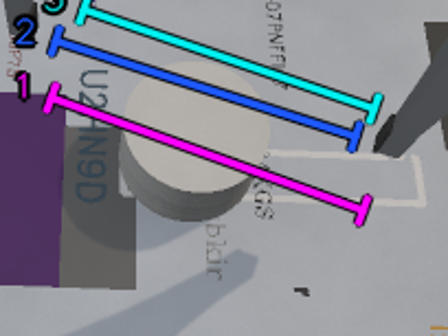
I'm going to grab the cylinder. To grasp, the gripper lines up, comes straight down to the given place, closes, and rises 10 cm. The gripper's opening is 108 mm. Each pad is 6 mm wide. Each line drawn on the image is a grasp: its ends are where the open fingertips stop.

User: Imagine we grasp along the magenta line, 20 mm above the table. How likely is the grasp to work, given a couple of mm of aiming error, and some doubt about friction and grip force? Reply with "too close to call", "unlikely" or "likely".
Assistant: likely
